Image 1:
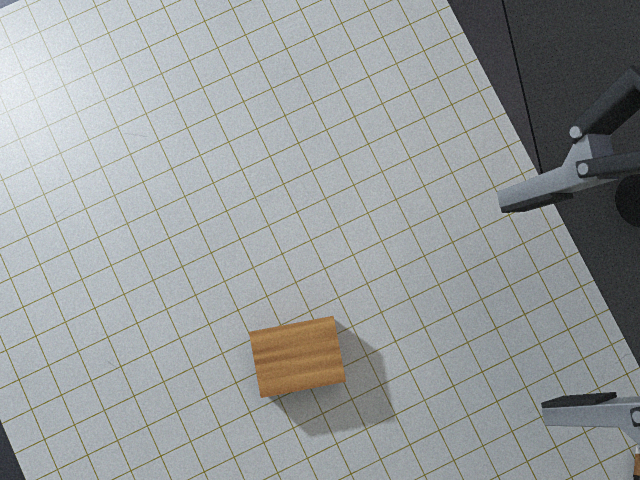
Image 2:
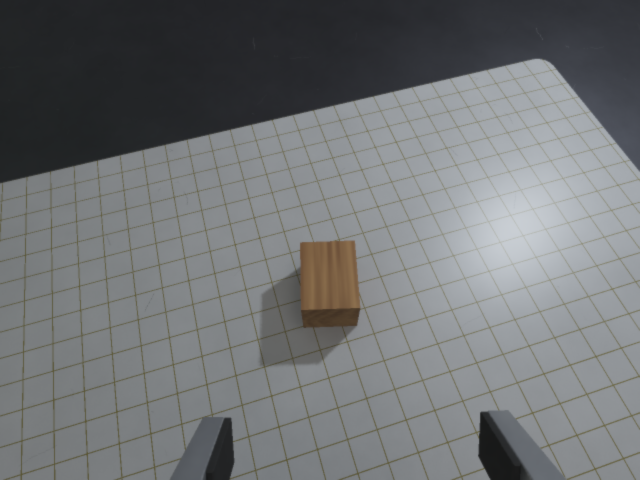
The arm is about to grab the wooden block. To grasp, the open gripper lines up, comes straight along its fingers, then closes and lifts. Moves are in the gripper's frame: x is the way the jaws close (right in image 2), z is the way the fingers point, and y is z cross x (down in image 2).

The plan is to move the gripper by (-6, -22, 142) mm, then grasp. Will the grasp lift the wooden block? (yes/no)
no

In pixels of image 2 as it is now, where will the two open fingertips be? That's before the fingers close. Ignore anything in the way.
(263, 268) and (393, 265)

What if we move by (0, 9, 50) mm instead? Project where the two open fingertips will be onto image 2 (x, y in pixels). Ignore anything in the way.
(255, 388) and (438, 384)

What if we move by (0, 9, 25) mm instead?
(246, 420) and (455, 415)
